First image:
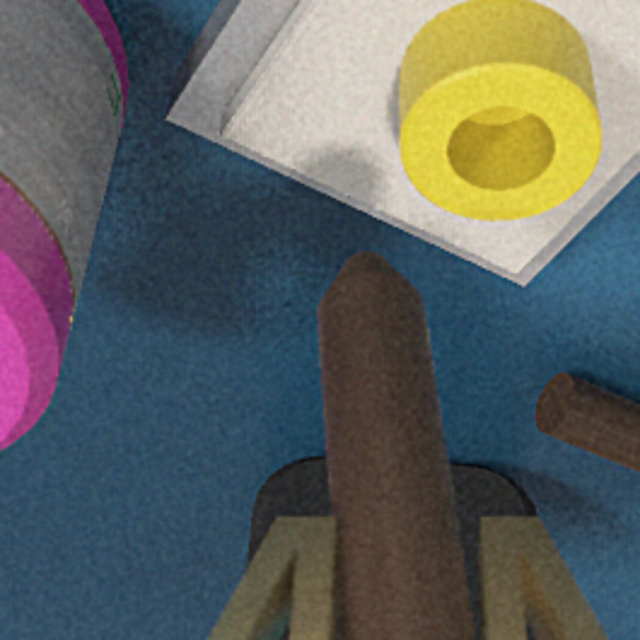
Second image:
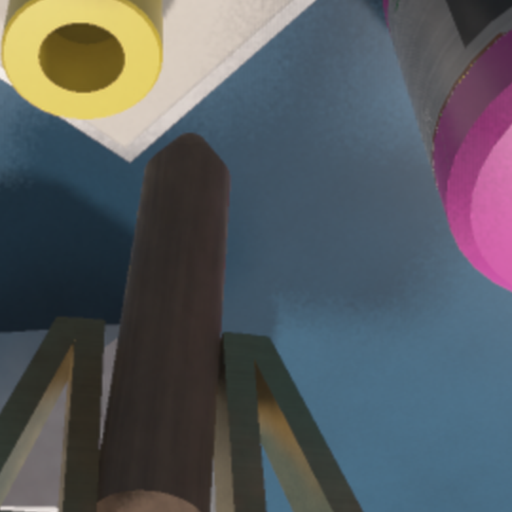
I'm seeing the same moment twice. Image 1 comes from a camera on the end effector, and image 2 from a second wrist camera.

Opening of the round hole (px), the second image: (81, 58)
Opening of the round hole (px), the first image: (501, 149)
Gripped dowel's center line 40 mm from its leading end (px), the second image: (151, 500)
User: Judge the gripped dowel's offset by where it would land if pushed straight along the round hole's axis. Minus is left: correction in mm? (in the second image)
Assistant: -12 mm
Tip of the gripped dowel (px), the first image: (365, 266)
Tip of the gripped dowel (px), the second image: (190, 145)
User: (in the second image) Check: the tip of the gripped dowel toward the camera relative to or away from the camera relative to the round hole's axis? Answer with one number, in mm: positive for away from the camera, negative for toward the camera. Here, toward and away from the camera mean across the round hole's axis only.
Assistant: 1
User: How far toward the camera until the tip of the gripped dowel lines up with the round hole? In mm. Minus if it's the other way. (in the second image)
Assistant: 1
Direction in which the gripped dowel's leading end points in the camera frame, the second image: [0.09, -0.61, 0.79]
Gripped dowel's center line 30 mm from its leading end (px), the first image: (402, 591)
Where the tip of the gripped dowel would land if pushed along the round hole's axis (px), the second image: (186, 65)
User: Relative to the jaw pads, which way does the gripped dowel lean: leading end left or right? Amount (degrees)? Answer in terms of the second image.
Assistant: Right, 5.8°
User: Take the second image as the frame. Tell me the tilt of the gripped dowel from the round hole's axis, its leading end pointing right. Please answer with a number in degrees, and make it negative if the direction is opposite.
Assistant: 5.8
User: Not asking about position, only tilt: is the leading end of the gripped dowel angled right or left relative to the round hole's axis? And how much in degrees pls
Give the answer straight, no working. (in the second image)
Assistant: Right, 5.8°
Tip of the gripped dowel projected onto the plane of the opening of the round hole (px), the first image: (369, 157)
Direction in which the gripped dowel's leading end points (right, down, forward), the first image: [-0.10, -0.70, 0.71]
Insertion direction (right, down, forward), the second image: [-0.01, -0.63, 0.78]
